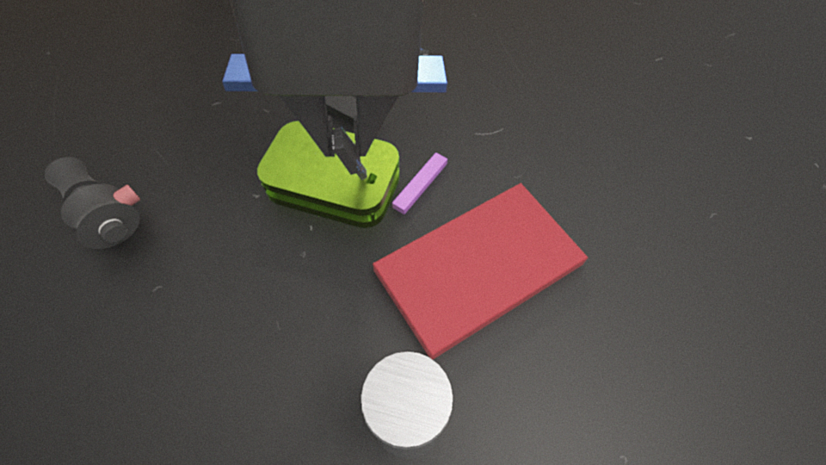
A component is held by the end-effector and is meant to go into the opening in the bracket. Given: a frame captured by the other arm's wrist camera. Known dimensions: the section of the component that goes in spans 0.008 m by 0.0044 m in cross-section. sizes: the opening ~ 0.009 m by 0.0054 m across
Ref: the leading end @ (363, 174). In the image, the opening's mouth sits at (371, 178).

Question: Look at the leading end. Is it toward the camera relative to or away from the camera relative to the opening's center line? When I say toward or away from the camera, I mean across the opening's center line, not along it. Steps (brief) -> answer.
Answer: Leading end at (363, 174), opening at (371, 178)
Gap along the axis ≈ 2.6 mm
Pushed straight in, it lands at (364, 176)
Its miss has a component of 3.1 px away from the camera
Scale that way ≈ 1.29 px/mm
Offset = 3.1 / 1.29 = 2.4 mm
Final answer: away
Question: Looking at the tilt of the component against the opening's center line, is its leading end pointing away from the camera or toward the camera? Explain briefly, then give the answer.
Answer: Leading end at (363, 174)
30 mm back along its center line: (345, 149)
If it were straight, that would be at (359, 142)
The difference has a component of 4.6 px toward the camera
At about 1.36 px/mm, that's 4.6 / 1.36 = 3.4 mm
Its upper end leans asin(3.4 / 30) = 7° that way, so its leading end points away from the camera
Final answer: away
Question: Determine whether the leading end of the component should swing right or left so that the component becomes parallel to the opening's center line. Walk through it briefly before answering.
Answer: Leading end at (363, 174)
30 mm back along its center line: (345, 149)
If it were straight, that would be at (359, 142)
The difference has a component of 14.3 px left
At about 1.78 px/mm, that's 14.3 / 1.78 = 8.0 mm
Its upper end leans asin(8.0 / 30) = 15° that way, so its leading end points right
Final answer: left
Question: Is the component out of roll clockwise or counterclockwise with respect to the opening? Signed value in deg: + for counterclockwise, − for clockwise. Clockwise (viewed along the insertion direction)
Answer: 24
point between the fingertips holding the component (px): (345, 154)
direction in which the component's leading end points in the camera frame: [0.24, 0.34, 0.91]
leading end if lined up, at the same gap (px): (371, 176)
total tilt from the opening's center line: 17°
